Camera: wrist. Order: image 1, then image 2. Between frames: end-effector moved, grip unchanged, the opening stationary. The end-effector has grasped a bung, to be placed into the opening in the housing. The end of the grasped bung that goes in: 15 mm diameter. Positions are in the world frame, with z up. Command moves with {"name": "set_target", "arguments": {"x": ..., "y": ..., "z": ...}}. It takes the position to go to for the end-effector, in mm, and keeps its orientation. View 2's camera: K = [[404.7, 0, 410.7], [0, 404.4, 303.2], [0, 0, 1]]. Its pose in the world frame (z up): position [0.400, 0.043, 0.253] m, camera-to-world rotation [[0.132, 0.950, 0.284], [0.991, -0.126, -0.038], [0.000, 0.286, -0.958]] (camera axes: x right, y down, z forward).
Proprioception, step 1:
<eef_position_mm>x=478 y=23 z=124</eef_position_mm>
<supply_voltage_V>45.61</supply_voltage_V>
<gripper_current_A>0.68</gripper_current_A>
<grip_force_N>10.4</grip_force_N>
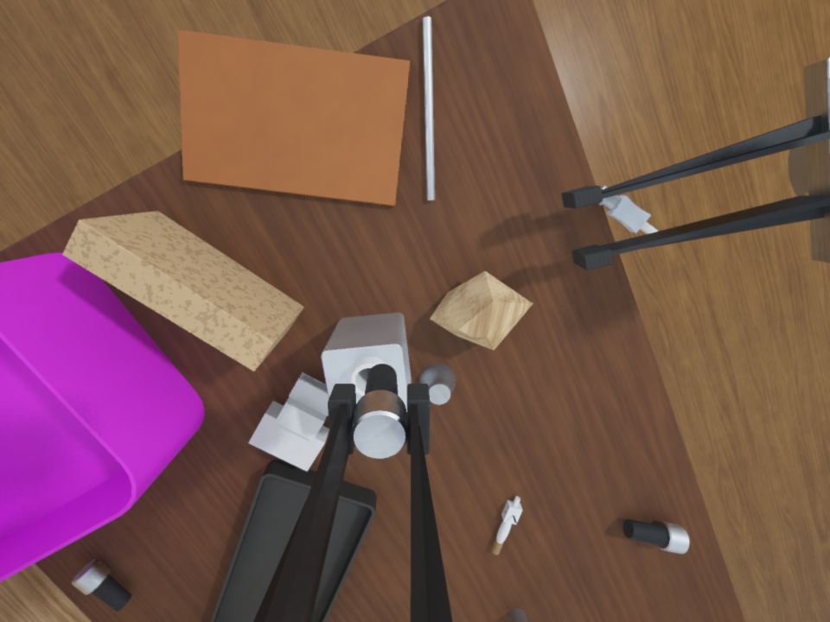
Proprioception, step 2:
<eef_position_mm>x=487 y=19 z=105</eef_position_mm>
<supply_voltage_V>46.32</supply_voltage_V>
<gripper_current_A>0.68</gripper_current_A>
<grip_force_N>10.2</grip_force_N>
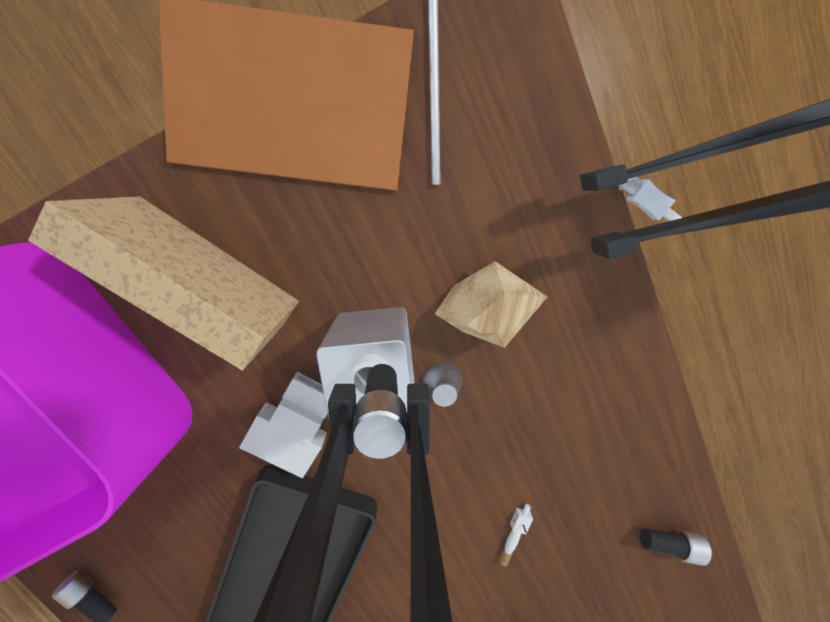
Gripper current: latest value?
0.68 A
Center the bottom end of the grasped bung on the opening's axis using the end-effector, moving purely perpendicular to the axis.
{"name": "set_target", "arguments": {"x": 494, "y": 11, "z": 105}}
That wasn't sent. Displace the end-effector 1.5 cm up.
{"name": "set_target", "arguments": {"x": 487, "y": 19, "z": 120}}
